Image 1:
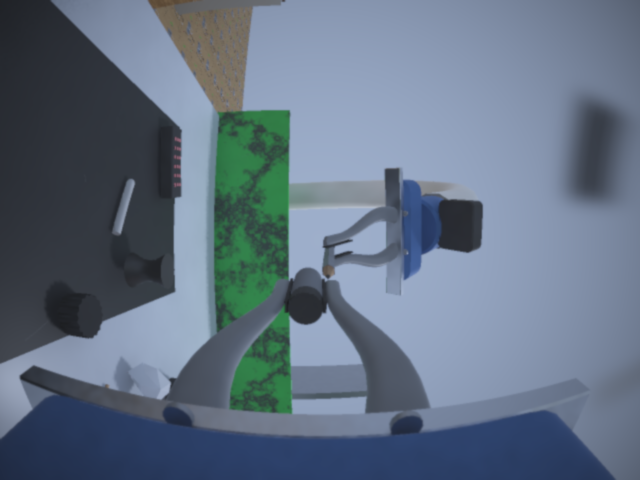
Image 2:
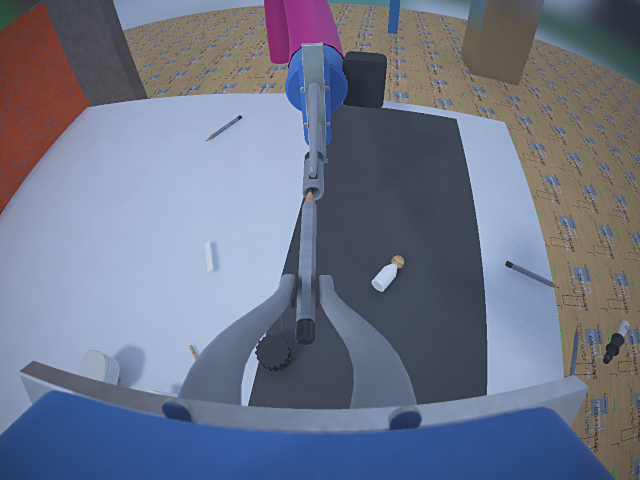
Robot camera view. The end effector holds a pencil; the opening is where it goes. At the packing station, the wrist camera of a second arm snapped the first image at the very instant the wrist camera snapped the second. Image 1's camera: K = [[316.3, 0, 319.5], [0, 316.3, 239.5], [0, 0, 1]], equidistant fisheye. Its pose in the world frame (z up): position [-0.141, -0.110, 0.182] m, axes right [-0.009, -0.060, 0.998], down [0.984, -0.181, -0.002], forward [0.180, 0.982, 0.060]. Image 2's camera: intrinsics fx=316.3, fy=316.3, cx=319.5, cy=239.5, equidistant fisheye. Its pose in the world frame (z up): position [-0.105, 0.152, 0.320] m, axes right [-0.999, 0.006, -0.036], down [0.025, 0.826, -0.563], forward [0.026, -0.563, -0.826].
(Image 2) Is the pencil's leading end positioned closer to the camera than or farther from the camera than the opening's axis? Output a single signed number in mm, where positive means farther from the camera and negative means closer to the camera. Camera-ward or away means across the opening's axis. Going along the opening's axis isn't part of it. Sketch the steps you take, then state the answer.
Image 2: leading end at (310, 189), opening at (313, 193)
Image 1: leading end at (328, 278), opening at (308, 280)
Let g be the gap along the axis, d the offset away from image 2's camera, and s the offset to the right in image 2
s ≈ -1.7 mm
In image 2 it looks -2.1 mm out along the axis: 0.7 g + 0.71 d = -2.1
In image 1 it looks 9.3 mm across the axis (right is positive): -0.99 d - 0.16 s = 9.3
Solving: g = 6.2 mm, d = -9.1 mm
Answer: -9.1
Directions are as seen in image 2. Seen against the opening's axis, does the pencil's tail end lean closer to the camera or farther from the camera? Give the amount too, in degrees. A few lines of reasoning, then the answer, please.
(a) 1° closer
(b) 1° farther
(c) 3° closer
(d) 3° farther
Leading end at (310, 189)
50 mm back along its center line: (307, 264)
If it were straight, that would be at (307, 267)
The difference has a component of 3.0 px closer to the camera
At about 1.21 px/mm, that's 3.0 / 1.21 = 2.5 mm
Its tail end leans asin(2.5 / 50) = 3° that way, so its leading end points farther from the camera
Answer: c
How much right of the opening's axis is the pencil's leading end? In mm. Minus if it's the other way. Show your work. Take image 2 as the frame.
Leading end at (310, 189), opening at (313, 193)
Gap along the axis ≈ 6.4 mm
Pushed straight in, it lands at (310, 181)
Its miss has a component of 2.9 px left
Scale that way ≈ 1.76 px/mm
Offset = 2.9 / 1.76 = 1.6 mm
Answer: -1.6
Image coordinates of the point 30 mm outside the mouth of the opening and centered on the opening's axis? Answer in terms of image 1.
(309, 264)
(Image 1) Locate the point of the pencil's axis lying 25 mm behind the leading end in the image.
(328, 265)
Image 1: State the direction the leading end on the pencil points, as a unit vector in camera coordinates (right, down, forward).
[-0.04, 0.17, -0.98]
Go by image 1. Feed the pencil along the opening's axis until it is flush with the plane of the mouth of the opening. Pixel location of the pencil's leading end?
(328, 282)
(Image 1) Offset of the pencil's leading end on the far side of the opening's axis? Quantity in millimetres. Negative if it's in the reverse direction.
1.1
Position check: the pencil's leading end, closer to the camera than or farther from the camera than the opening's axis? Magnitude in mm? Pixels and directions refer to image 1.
1.1 mm farther
